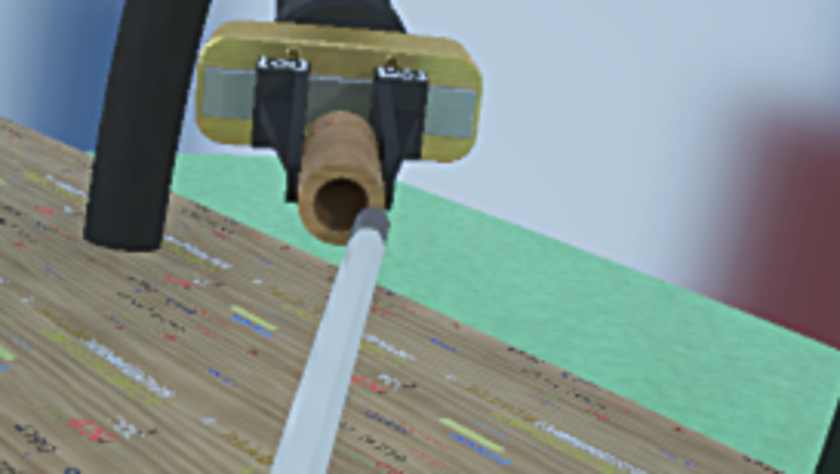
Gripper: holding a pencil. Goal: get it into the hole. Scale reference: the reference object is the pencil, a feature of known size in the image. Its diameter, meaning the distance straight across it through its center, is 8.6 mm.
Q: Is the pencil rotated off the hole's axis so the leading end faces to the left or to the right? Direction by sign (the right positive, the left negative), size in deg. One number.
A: 8
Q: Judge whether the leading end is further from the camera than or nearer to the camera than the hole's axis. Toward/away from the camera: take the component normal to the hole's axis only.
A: further
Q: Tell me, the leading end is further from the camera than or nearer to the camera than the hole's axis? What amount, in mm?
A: 5 mm further
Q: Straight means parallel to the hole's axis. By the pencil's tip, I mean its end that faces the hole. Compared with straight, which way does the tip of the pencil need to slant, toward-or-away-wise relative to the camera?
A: Away from the camera
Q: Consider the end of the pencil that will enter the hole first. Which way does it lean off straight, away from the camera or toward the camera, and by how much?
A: Toward the camera, 2°
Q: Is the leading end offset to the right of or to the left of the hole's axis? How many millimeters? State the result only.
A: 8 mm right
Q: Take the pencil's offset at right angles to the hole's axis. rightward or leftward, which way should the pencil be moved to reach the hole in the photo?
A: leftward
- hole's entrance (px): [341, 204]
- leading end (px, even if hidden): [373, 222]
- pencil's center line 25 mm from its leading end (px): [361, 261]
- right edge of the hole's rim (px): [369, 202]
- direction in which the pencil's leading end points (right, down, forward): [0.12, -0.45, 0.89]
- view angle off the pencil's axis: 22°
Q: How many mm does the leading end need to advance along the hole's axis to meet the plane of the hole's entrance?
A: Hard to tell at this size: about 0 to 8 mm. A closer look would help.
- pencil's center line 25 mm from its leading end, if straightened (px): [377, 257]
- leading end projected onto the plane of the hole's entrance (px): [373, 221]
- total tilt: 8°
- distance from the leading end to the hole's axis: 9 mm
